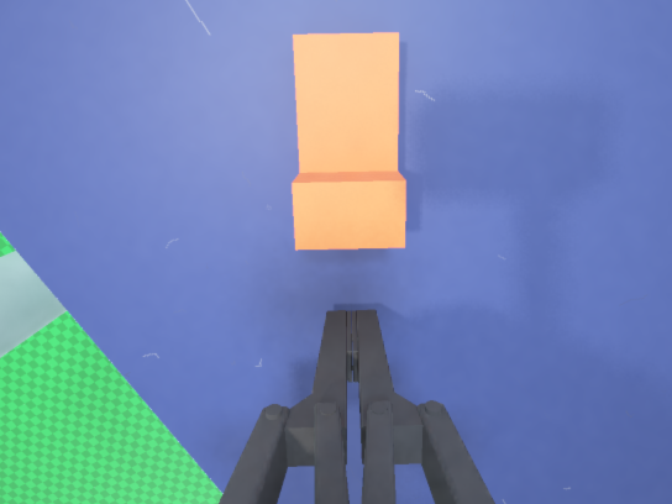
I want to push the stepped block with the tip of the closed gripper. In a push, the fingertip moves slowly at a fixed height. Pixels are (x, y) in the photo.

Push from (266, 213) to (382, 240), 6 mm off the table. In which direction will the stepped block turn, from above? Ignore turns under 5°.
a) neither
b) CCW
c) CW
b
